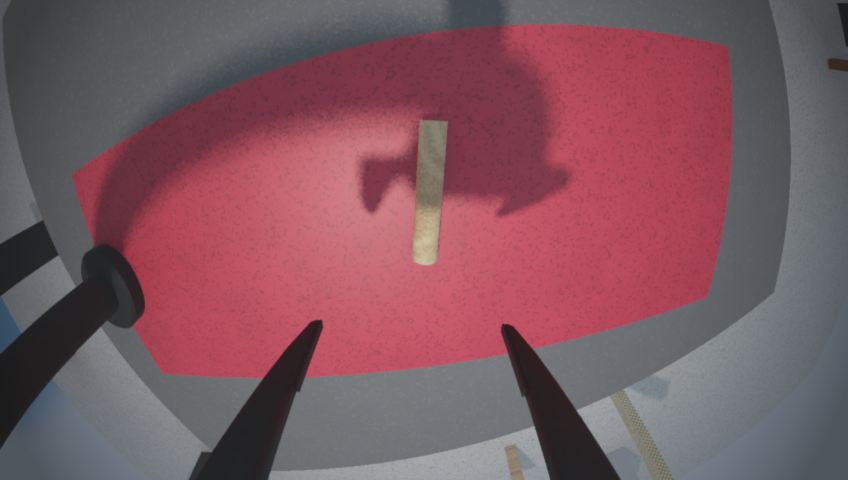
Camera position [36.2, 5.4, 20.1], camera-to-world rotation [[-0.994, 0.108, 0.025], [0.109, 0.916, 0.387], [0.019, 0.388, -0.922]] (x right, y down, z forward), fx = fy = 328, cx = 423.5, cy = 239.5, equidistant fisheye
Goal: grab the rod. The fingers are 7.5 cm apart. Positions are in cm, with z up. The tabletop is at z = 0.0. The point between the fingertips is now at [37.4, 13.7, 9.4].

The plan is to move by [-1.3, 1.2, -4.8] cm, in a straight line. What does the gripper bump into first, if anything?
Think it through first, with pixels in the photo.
Path of the gripper's tip: [411, 327] to [439, 289]
Height above the table: 9.4 cm to 4.6 cm
Nothing is in the way.
Answer: Nothing
